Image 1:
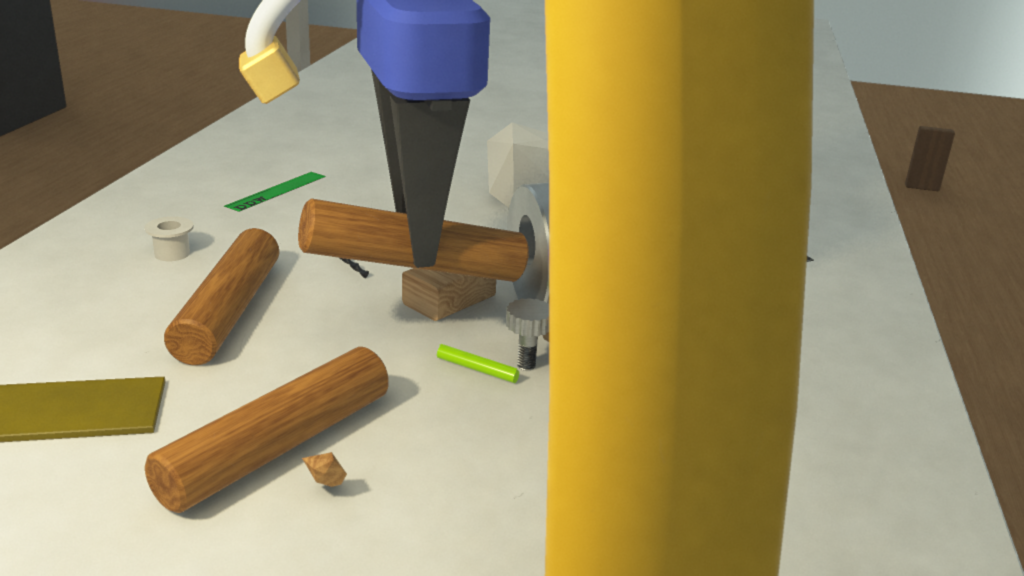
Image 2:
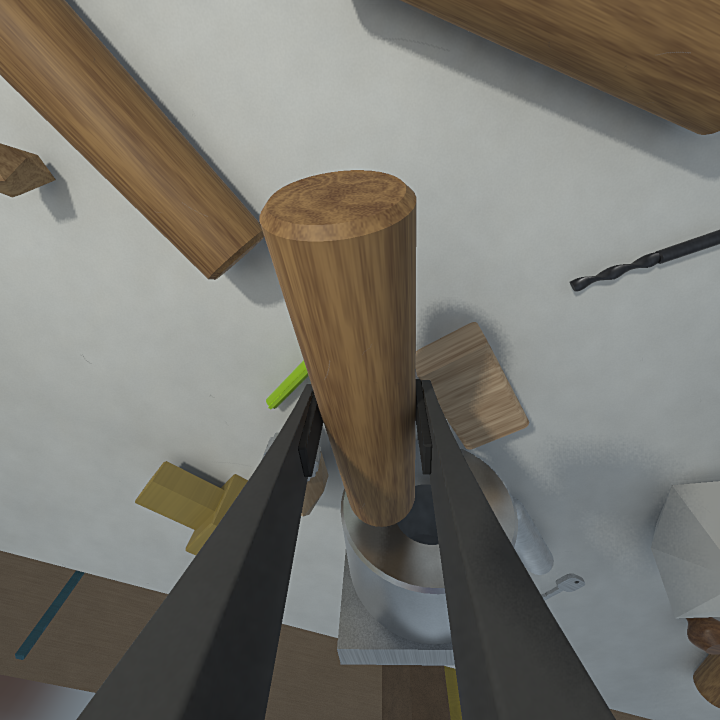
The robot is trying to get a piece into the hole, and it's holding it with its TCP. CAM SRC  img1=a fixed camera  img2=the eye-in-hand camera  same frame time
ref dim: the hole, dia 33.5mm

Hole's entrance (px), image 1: (526, 240)
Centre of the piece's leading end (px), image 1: (518, 257)
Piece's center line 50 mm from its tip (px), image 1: (446, 246)
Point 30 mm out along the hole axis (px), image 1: (483, 243)
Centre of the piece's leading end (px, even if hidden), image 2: (381, 493)
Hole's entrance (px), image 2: (428, 512)
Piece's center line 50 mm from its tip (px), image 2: (373, 436)
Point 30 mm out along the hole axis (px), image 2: (429, 469)
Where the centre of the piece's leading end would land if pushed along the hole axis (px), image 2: (382, 510)
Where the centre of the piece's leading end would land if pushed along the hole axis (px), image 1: (538, 255)

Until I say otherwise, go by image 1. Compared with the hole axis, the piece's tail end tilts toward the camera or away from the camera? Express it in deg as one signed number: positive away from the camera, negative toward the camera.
-8

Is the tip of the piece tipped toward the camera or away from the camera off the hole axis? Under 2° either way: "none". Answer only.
Away

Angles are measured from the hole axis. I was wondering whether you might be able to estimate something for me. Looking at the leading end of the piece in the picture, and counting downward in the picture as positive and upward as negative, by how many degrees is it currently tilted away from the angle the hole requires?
+12°

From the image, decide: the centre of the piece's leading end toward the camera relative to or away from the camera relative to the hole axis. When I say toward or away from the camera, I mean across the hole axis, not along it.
Toward

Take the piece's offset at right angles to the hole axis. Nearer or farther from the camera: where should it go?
farther
